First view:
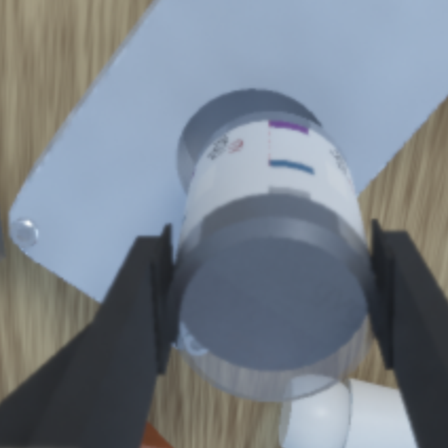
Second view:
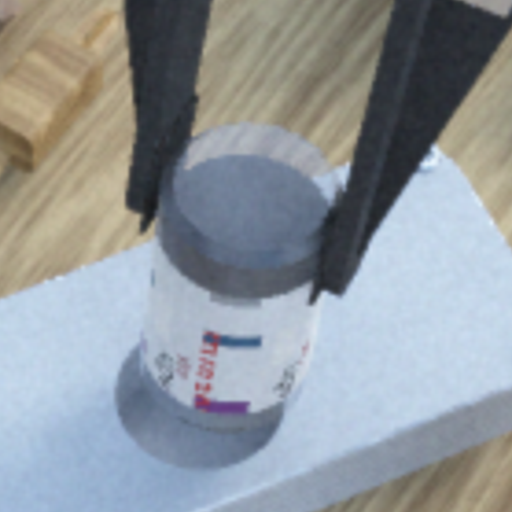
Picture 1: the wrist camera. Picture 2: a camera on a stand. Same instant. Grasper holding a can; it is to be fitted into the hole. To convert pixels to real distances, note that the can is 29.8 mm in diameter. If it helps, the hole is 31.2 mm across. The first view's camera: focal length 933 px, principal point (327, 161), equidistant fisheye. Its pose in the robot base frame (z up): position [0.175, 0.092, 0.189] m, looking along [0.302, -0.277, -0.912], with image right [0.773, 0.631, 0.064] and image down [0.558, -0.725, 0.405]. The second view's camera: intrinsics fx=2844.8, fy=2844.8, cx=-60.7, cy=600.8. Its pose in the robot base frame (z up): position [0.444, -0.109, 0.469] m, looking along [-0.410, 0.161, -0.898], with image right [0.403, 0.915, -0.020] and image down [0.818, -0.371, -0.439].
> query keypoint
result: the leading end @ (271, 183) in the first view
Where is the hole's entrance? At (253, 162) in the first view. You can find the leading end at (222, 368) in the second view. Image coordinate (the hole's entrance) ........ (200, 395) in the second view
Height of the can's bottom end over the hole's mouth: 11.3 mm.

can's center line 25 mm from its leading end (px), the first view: (272, 238)
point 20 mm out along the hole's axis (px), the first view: (252, 206)
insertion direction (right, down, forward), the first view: [-0.06, -0.40, 0.91]
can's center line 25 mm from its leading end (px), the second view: (236, 286)
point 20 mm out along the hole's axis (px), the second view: (207, 337)
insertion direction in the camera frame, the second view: [0.02, 0.44, 0.90]
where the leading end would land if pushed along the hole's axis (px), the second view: (218, 400)
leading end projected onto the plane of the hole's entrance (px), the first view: (270, 159)
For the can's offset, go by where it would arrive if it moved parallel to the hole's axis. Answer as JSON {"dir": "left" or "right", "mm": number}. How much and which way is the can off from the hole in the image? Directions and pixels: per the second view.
{"dir": "right", "mm": 3.4}
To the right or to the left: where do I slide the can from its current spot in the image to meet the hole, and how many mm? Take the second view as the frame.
To the left, 3.4 mm
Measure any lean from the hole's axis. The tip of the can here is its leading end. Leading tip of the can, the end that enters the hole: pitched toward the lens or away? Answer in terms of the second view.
Toward the lens
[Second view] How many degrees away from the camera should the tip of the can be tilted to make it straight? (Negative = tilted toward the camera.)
3.7°
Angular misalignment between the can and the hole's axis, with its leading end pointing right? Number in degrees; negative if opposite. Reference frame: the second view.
-1.1
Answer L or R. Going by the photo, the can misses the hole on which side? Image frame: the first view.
R
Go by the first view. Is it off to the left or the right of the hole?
right
